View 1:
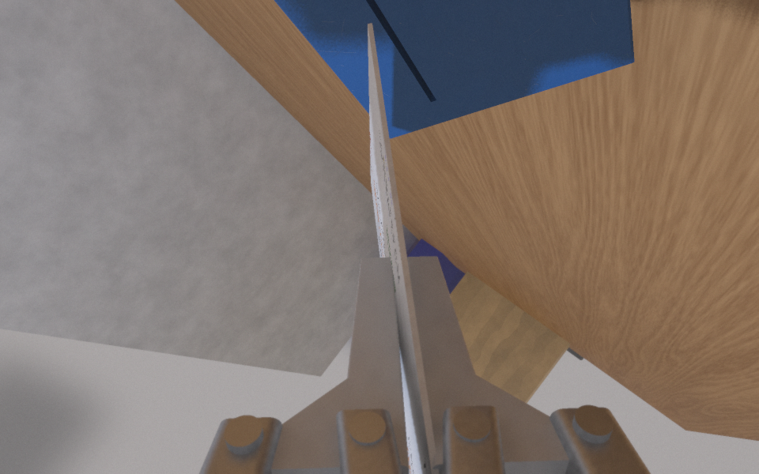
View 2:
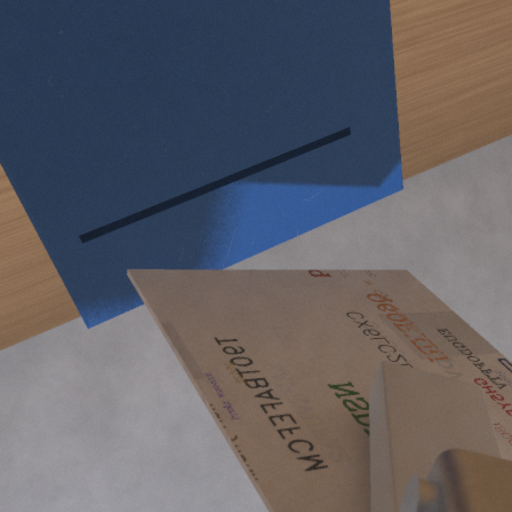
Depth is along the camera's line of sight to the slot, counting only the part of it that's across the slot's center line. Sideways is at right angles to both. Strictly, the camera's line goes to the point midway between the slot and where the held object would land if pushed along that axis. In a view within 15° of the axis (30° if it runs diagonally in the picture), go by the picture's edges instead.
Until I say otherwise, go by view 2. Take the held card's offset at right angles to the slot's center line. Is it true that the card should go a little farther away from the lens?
No

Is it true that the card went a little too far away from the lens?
Yes

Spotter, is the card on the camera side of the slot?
No

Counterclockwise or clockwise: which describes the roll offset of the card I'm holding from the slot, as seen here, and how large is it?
Clockwise, 27°.

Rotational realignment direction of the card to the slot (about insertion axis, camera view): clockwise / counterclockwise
counterclockwise

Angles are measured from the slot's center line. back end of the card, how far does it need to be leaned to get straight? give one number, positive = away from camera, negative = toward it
+5°

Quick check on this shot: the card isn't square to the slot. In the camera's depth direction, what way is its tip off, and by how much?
Away from the camera, 5°

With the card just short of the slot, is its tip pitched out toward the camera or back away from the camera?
Back away from the camera
